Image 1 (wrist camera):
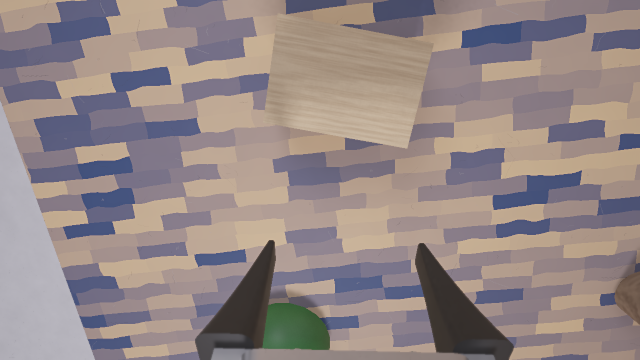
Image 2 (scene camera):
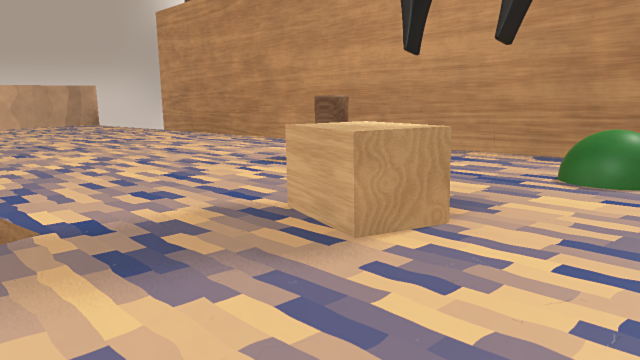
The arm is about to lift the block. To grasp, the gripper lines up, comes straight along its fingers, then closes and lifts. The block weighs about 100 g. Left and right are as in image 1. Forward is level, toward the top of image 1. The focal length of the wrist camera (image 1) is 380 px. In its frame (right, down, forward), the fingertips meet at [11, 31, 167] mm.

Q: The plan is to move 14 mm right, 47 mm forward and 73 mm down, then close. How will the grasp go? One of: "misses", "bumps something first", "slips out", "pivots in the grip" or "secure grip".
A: bumps something first

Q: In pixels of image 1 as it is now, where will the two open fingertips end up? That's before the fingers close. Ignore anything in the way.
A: [312, 118] and [418, 120]

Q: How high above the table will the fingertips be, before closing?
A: 12 mm
